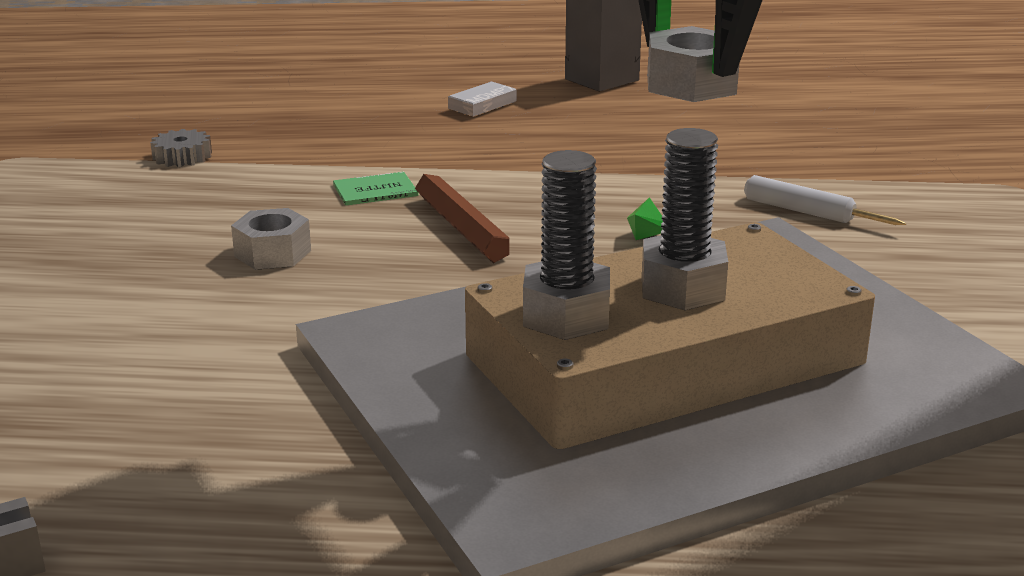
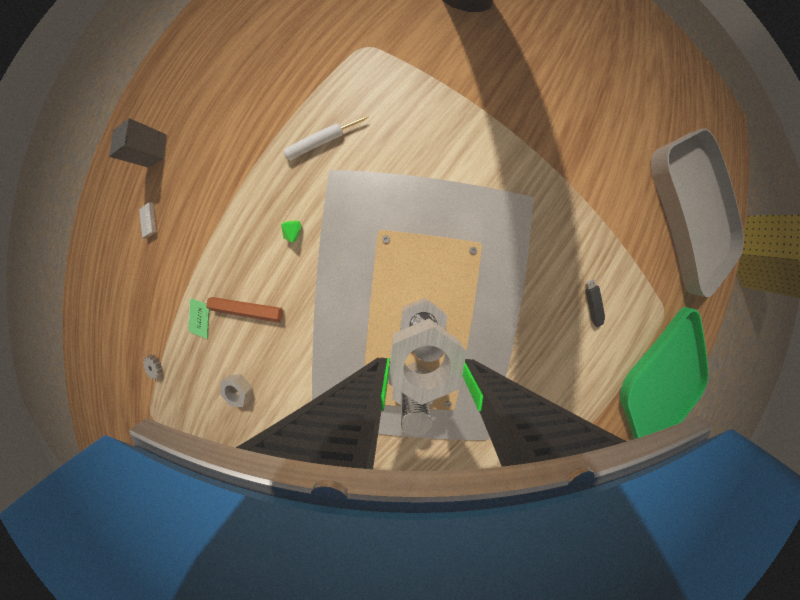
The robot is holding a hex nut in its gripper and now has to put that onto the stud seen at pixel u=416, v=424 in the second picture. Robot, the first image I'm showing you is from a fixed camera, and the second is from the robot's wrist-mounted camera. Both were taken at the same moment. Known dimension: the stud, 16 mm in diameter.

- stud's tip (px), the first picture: (569, 159)
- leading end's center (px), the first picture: (691, 85)
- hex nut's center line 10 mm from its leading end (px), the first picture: (693, 52)
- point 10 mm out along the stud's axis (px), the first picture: (569, 126)
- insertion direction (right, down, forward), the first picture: [0.00, 0.89, 0.45]
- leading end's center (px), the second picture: (423, 354)
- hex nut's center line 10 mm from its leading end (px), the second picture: (426, 364)
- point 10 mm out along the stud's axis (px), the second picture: (417, 436)
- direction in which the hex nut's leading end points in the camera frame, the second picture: [-0.01, -0.15, 0.99]
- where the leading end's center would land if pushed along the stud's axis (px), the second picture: (421, 343)
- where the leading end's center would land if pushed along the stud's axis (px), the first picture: (688, 132)
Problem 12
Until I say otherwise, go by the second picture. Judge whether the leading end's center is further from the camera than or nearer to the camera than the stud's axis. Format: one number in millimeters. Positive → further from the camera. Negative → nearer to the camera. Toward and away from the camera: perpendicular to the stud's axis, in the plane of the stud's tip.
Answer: -42
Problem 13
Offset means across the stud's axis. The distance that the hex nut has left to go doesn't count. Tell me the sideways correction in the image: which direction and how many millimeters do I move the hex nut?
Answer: Left, 7 mm
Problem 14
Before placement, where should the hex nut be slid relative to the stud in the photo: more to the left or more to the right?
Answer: It should be slid more to the left.
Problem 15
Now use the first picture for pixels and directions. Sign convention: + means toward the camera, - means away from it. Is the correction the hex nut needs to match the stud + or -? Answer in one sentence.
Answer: The correction is +.
